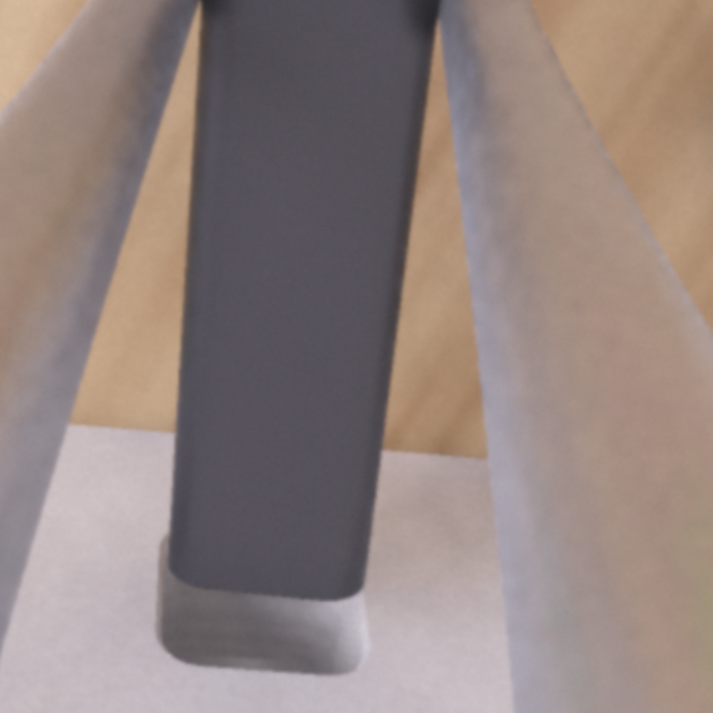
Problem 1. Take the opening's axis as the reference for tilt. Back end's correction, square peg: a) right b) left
a

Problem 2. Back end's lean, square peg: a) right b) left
b

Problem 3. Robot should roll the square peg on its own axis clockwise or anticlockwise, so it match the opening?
anticlockwise

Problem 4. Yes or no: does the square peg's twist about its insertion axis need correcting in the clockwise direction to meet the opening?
No

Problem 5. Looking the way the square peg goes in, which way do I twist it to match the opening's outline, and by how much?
Counterclockwise, 5°
